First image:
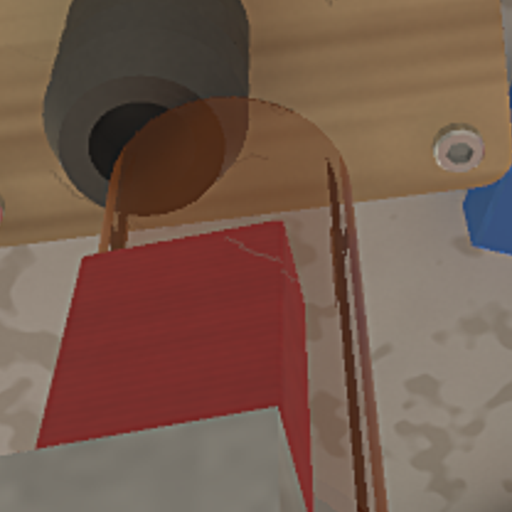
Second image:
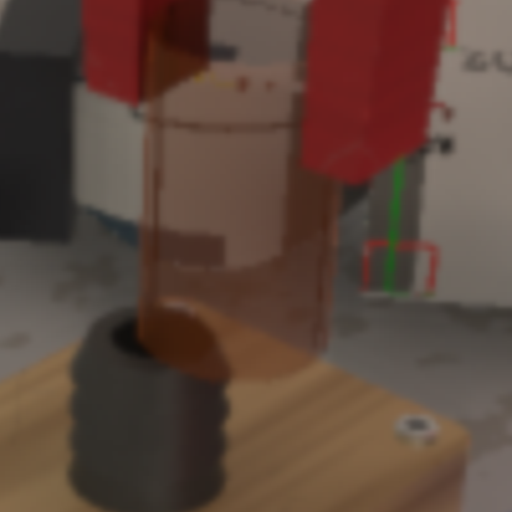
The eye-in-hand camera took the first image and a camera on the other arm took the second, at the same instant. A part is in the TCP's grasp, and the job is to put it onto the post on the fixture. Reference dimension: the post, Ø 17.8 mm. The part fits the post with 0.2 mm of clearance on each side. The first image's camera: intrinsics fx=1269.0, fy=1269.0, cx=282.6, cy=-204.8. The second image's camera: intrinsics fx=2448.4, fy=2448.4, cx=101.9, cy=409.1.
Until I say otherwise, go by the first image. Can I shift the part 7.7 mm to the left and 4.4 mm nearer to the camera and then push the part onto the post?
Yes. It's already straight, so go ahead.
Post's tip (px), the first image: x=141, y=147
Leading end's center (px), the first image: x=230, y=198
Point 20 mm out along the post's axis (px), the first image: x=116, y=325
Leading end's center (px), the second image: x=233, y=334
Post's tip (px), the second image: x=151, y=337
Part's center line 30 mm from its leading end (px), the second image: x=247, y=78
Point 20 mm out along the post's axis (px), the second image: x=156, y=169
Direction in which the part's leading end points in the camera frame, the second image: [-0.02, 0.85, 0.53]
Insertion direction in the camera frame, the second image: [-0.02, 0.85, 0.53]
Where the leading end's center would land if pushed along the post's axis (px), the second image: x=233, y=335
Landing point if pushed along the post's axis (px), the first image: x=230, y=197
